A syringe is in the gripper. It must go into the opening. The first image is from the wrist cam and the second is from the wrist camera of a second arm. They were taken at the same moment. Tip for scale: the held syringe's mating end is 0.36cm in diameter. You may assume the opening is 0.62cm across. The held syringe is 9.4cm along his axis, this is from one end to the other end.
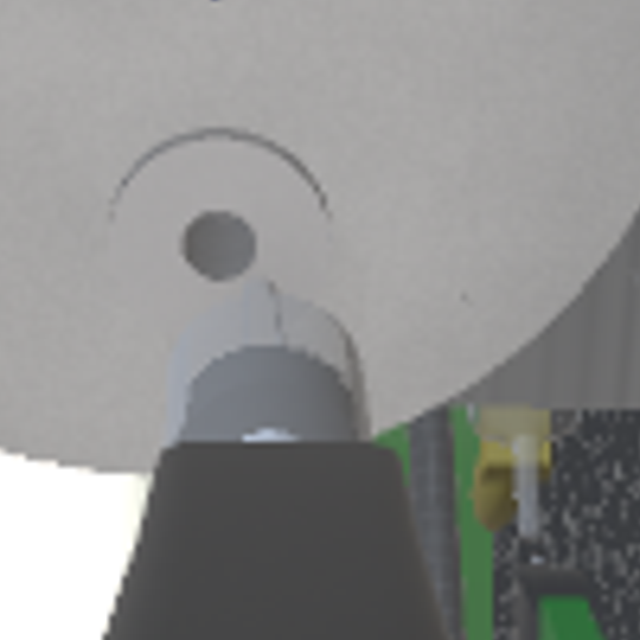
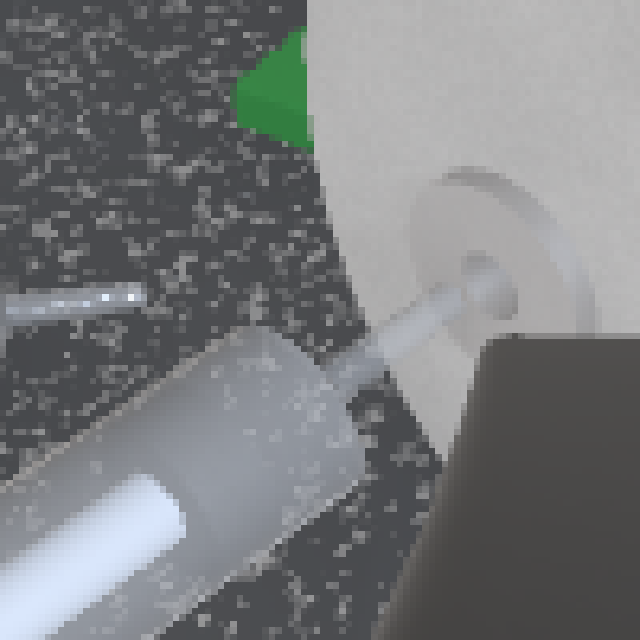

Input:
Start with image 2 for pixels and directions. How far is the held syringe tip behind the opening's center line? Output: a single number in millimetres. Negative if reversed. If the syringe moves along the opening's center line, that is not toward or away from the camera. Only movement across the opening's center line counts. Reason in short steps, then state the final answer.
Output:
Image 2: tip at [452, 298], opening at [490, 286]
Image 1: tip at [260, 292], opening at [219, 246]
Let g be the gap along the axis, d the offset away from image 2's camera, and s the offset downward in image 2
s ≈ -0.9 mm
In image 2 it looks 3.0 mm out along the axis: 0.83 g + 0.56 d = 3.0
In image 1 it looks 3.7 mm across the axis (right is positive): 0.82 d + 0.57 s = 3.7
Solving: g = 0.1 mm, d = 5.1 mm
So: 5.1
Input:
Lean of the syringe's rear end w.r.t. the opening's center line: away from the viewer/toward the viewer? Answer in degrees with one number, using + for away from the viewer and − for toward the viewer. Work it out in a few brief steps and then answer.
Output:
If it were straight, the syringe would be seen about 57° from end-on
It's seen about 59° from end-on
Its rear end leans 59 - 57 = 2° away from the viewer, so its tip points toward the viewer
So: 2
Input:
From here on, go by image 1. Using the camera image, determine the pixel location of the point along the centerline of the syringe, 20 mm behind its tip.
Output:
[266, 400]
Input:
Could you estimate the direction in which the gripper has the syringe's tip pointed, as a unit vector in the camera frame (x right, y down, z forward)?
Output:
[-0.05, -0.50, 0.87]
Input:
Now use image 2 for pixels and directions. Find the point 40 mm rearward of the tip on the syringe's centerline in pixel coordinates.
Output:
[54, 579]
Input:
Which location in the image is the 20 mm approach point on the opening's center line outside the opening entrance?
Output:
[304, 415]
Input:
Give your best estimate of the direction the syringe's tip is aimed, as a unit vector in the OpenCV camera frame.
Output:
[0.65, -0.54, 0.53]
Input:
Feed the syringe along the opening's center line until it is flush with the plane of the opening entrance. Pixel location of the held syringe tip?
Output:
[454, 297]
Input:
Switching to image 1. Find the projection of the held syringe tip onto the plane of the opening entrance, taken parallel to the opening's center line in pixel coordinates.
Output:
[260, 291]
